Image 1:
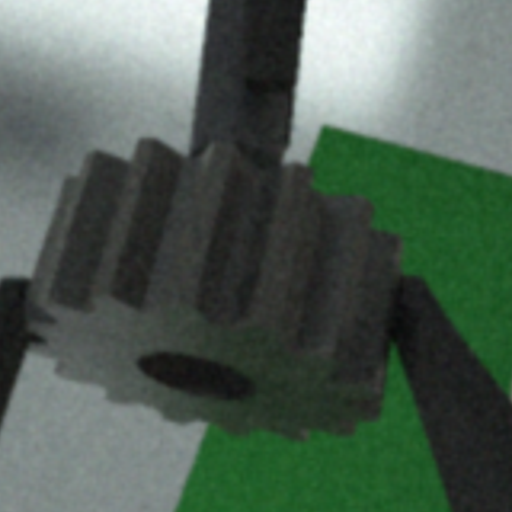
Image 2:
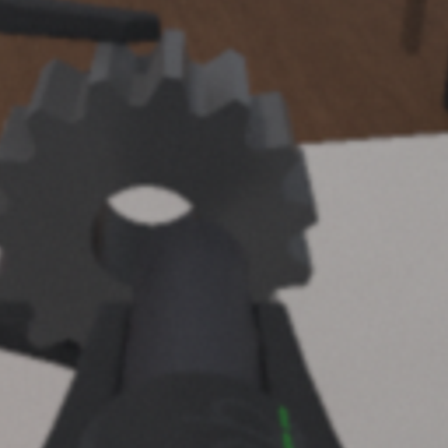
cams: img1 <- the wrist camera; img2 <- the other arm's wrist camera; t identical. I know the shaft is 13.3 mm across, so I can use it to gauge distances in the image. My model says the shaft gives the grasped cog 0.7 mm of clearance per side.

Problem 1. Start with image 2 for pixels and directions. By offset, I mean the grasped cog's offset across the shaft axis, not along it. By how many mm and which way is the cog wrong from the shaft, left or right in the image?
6 mm left

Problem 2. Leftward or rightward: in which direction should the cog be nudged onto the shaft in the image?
Rightward

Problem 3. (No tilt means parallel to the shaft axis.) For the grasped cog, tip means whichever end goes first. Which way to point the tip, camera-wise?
Toward the camera.

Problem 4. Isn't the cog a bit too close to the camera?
No

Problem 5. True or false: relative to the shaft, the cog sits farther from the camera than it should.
True

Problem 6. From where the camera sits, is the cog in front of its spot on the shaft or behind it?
behind
